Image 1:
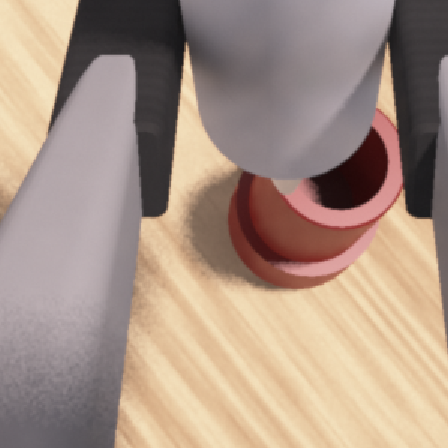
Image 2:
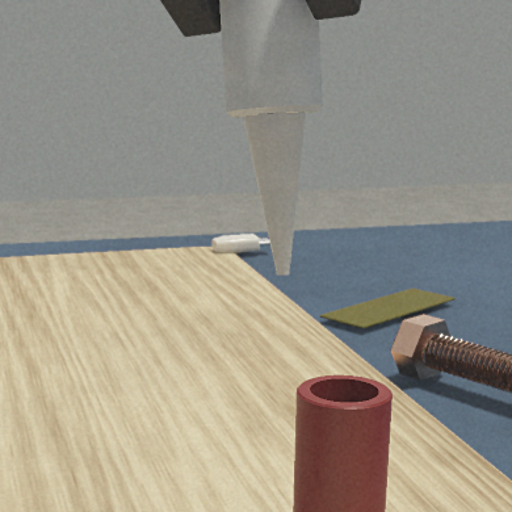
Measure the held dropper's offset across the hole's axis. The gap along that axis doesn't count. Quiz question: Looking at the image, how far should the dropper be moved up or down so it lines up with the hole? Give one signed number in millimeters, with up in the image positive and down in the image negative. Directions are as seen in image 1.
+8.5 mm

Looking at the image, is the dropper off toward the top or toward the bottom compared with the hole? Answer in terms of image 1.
It's off toward the bottom of the image.

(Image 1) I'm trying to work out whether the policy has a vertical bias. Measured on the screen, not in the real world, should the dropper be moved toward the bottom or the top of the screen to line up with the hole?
Top

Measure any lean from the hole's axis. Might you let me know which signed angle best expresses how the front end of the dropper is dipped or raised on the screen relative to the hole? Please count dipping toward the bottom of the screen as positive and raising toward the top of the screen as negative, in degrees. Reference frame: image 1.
+5.6°

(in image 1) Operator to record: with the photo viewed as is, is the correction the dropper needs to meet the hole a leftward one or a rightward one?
Rightward

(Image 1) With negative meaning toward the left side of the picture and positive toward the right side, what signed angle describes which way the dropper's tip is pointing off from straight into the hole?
+6.9°

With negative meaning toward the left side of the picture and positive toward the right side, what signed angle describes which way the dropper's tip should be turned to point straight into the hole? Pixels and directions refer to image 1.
-6.9°

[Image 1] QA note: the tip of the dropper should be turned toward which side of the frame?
Left
